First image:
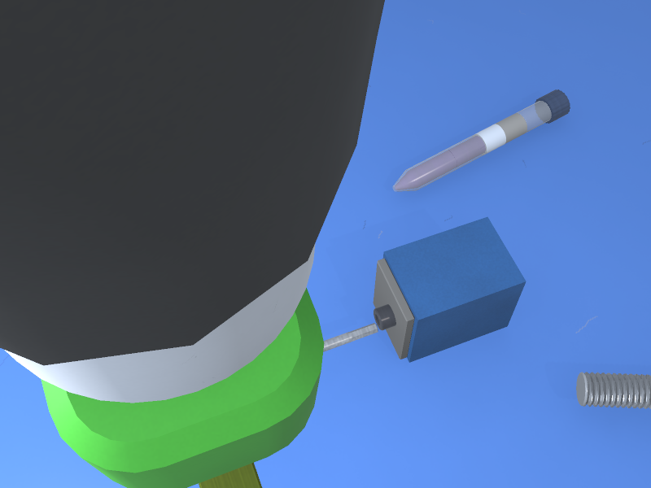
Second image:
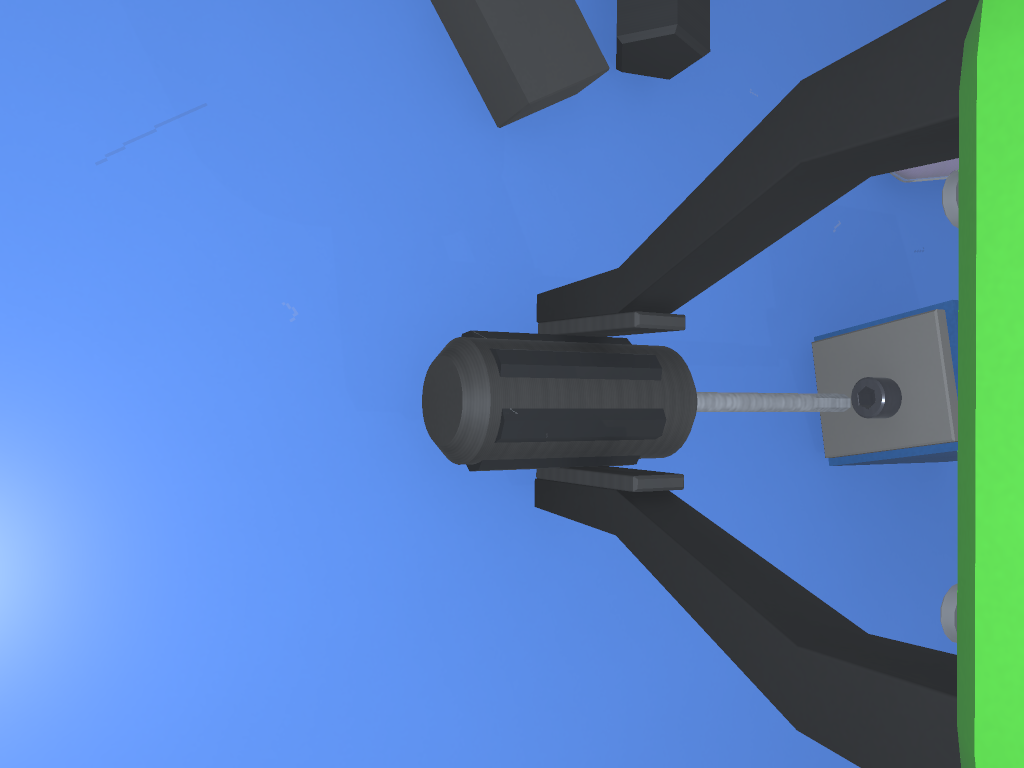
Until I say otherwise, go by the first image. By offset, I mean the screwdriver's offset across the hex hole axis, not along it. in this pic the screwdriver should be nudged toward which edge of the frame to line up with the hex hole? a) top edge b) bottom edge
a
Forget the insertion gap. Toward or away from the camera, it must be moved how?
Toward the camera
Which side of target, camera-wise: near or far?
Far.
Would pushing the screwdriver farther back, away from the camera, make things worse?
Yes
